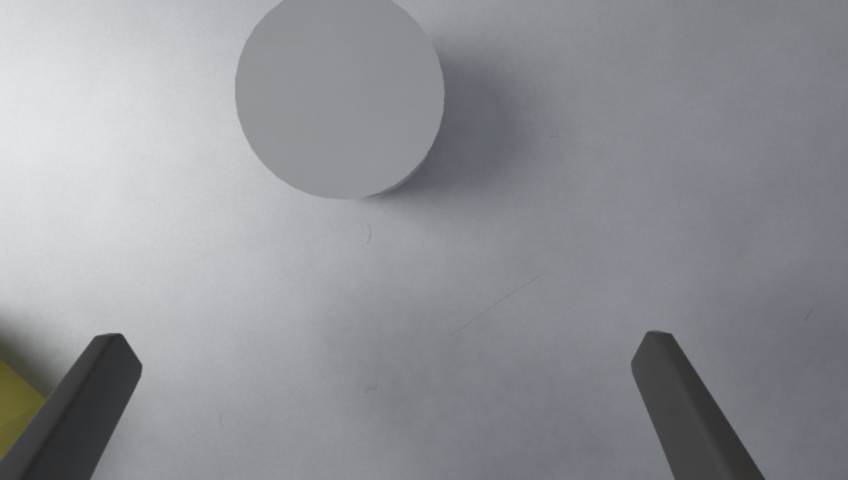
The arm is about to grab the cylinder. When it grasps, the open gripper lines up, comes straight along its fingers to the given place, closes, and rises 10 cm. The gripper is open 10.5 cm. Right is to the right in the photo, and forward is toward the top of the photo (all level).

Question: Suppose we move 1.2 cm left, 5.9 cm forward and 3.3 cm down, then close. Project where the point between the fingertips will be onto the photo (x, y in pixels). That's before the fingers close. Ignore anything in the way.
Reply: [349, 89]

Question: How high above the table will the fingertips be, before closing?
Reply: 1.4 cm

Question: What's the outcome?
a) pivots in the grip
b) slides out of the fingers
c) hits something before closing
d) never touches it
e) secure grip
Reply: e

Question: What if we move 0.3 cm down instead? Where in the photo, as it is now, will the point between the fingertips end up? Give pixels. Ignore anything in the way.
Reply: [389, 345]

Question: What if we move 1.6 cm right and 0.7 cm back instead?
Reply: [466, 379]

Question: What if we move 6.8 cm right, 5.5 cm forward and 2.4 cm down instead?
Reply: [666, 101]

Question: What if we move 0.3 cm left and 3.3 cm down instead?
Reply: [384, 309]

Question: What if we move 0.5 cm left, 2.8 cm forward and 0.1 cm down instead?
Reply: [366, 213]

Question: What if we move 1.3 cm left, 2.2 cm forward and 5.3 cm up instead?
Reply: [211, 306]

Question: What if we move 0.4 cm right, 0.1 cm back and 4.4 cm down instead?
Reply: [409, 302]
